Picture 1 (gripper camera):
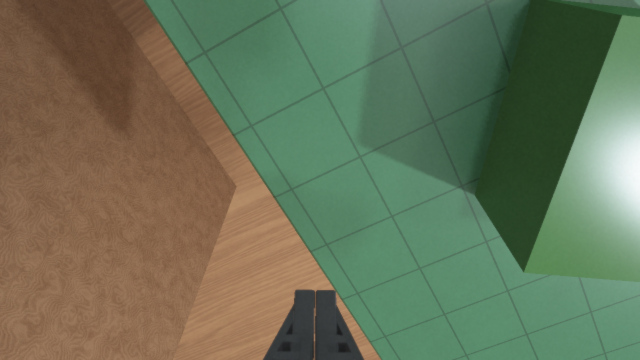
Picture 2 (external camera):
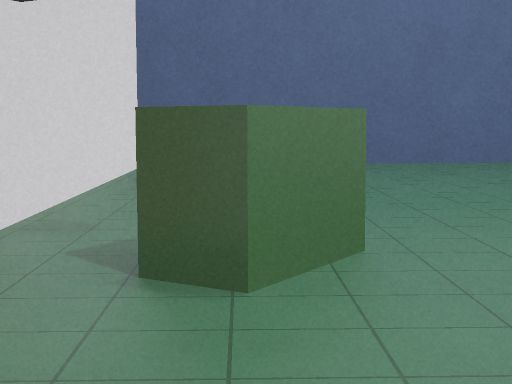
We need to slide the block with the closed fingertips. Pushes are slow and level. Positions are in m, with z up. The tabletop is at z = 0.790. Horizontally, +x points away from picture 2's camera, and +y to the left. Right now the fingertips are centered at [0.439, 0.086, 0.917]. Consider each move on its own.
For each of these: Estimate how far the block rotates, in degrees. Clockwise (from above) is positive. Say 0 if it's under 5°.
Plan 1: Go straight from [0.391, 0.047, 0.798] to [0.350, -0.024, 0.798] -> -48
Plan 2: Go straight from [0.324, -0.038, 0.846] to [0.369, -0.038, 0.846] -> 14
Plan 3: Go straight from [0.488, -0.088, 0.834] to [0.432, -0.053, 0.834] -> 0
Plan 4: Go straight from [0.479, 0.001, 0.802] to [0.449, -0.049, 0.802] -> 28
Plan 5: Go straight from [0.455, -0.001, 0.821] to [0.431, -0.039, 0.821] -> 24
